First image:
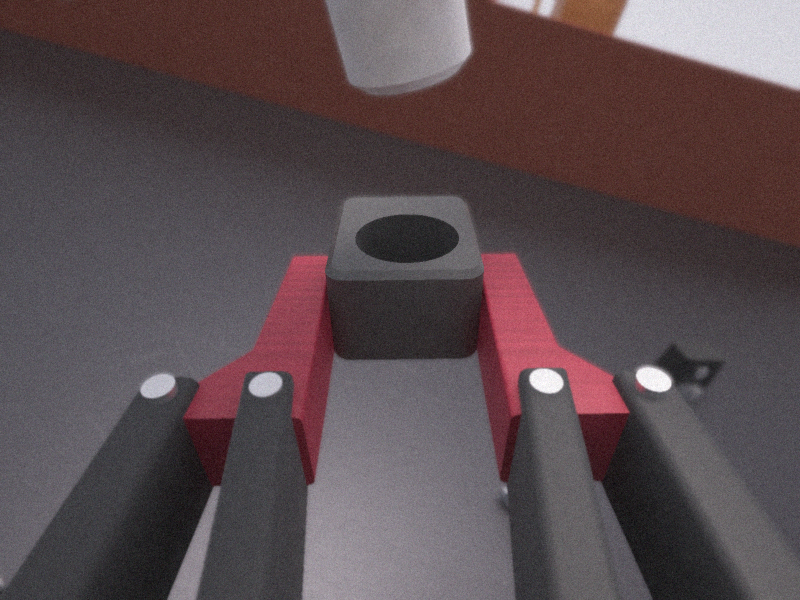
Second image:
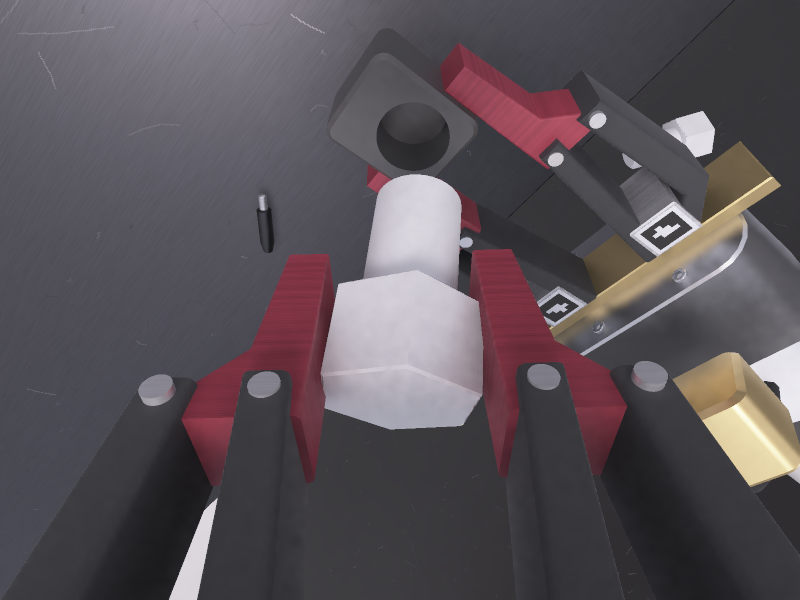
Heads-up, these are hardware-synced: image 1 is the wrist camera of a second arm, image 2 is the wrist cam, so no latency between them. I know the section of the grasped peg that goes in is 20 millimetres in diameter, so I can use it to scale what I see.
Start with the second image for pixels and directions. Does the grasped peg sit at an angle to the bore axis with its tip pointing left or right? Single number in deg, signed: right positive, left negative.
4
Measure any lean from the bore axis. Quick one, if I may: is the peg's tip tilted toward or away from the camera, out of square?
Toward
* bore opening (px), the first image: [407, 236]
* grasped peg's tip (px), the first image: [411, 76]
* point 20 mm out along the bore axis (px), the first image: [406, 134]
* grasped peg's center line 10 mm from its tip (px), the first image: [397, 7]
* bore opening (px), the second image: [413, 138]
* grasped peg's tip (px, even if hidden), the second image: [419, 199]
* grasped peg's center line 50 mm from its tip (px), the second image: [397, 399]
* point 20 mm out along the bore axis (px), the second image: [412, 176]
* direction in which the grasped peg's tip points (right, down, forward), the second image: [0.09, -0.84, 0.54]
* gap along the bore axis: 29.9 mm
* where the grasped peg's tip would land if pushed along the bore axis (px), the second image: [419, 139]
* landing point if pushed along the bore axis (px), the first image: [412, 240]
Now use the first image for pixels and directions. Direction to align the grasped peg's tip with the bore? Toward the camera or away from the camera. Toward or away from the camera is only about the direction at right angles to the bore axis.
away
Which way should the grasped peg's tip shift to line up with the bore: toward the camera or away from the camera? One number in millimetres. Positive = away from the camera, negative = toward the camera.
1.6
